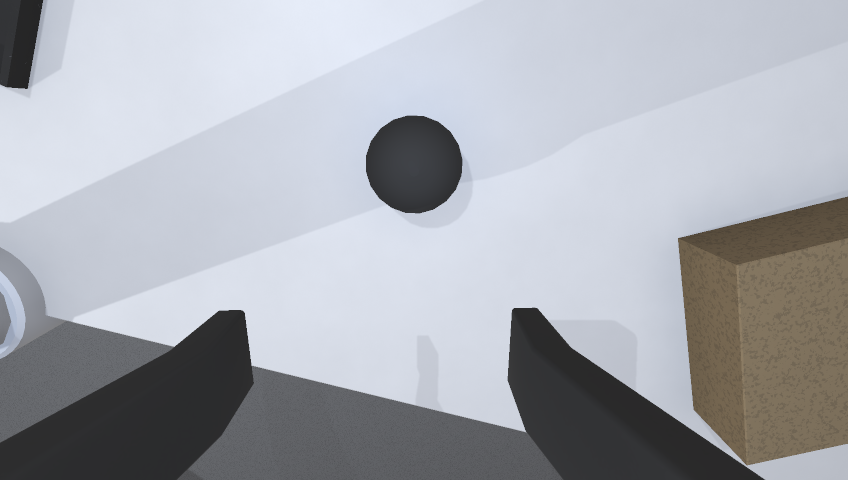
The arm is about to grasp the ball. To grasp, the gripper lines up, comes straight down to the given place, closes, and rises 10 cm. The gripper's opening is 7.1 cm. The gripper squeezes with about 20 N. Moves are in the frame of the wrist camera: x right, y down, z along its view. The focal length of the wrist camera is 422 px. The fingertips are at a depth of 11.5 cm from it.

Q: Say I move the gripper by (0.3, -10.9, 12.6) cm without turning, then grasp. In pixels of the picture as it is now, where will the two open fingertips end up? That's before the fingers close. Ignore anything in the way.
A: (346, 100) and (471, 100)

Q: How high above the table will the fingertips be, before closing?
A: 3.8 cm

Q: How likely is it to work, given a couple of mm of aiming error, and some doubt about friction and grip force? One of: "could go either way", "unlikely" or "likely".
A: unlikely

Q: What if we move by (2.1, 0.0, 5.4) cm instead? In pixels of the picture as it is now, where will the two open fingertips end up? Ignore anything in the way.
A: (357, 313) and (533, 312)

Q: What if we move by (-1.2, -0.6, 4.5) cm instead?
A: (266, 301) and (453, 299)

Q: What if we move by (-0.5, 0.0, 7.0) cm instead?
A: (304, 307) and (466, 306)

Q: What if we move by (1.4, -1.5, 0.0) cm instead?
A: (300, 295) and (560, 293)

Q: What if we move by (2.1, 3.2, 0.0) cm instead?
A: (328, 466) and (587, 462)

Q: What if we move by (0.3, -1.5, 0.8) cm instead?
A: (271, 288) and (514, 286)

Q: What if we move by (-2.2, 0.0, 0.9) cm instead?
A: (186, 341) and (429, 338)
